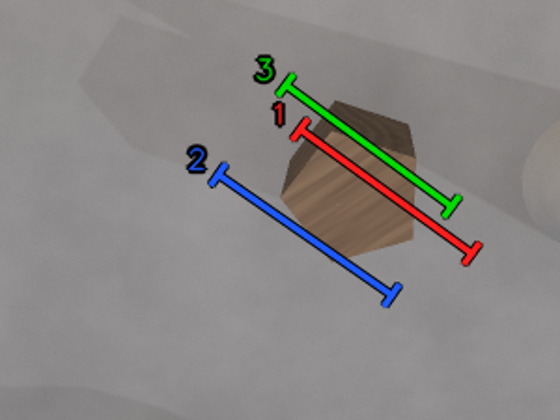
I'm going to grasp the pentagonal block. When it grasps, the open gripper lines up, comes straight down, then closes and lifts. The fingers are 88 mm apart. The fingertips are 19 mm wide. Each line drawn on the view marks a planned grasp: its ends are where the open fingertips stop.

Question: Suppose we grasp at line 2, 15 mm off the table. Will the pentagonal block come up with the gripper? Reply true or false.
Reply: false
